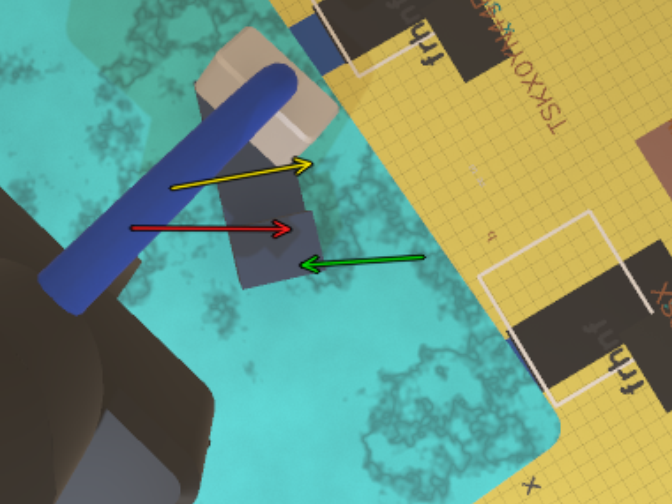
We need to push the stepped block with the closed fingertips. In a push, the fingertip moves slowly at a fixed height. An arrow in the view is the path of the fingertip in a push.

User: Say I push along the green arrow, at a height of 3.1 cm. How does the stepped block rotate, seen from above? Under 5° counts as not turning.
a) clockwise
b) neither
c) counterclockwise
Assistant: a
